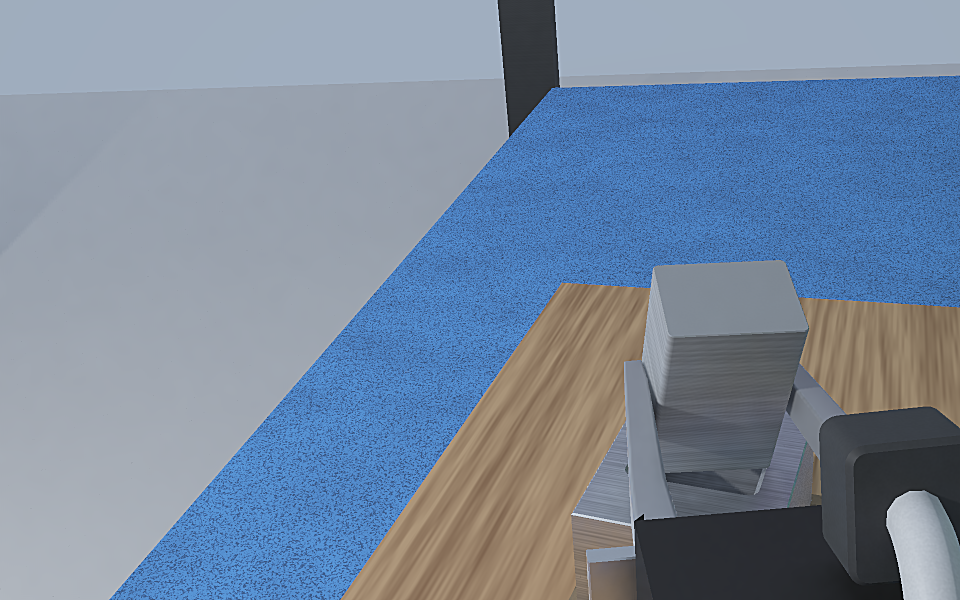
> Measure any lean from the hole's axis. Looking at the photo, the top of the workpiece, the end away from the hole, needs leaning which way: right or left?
left
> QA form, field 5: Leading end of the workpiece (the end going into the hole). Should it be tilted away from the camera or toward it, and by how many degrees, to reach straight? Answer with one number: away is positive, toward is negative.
-19.3°
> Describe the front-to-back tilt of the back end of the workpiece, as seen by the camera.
Leaning toward the camera
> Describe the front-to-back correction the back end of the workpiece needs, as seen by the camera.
Leaning away from the camera
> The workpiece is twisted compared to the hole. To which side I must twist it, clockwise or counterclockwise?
Clockwise
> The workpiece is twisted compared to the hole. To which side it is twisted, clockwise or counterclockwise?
Counterclockwise
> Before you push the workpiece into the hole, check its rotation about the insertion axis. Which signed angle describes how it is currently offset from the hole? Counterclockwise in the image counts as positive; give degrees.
+25.1°
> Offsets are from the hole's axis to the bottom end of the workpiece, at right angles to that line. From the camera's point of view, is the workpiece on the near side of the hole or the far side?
The far side.
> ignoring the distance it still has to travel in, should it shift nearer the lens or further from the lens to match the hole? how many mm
nearer the lens, 2.0 mm
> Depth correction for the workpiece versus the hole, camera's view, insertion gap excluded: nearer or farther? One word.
nearer
